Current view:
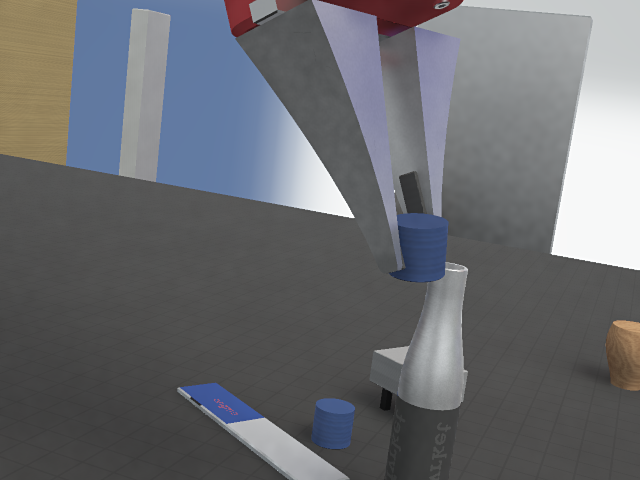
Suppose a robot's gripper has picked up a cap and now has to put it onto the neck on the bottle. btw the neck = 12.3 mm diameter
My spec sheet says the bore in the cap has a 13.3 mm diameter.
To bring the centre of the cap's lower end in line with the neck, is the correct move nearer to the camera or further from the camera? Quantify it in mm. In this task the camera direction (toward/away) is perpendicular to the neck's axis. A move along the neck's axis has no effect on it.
Further, 33 mm

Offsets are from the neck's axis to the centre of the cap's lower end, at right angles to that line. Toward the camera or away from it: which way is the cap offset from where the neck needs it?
Toward

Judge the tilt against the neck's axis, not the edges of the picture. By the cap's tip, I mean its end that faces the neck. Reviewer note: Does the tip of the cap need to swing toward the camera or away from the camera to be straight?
The tip needs to swing 8° toward the camera.

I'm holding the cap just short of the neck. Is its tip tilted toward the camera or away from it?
Away from the camera.

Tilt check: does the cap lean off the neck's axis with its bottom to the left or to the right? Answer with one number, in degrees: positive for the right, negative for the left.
5

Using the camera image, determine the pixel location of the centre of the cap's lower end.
(416, 273)

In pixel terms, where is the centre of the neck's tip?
(449, 266)

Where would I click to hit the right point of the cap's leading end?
(444, 275)

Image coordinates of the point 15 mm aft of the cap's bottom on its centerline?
(418, 223)

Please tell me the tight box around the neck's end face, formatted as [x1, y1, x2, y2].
[430, 261, 468, 270]

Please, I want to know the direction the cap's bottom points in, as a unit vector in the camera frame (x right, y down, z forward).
[-0.02, 0.96, 0.29]

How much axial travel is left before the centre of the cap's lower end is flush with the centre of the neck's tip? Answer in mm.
3 mm

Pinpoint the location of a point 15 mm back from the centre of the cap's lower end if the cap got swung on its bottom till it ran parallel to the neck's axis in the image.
(423, 222)

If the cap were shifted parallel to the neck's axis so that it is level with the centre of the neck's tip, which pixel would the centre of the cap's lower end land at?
(414, 282)
